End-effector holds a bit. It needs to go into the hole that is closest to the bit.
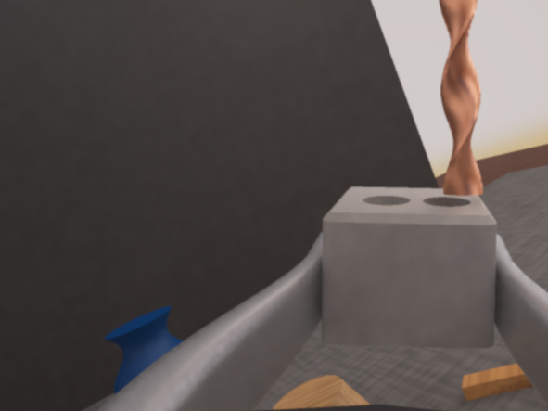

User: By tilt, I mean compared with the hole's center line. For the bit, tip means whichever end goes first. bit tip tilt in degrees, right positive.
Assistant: 3

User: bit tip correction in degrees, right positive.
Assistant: -3

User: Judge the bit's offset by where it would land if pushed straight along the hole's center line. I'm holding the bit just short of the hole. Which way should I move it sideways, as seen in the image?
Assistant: Left.
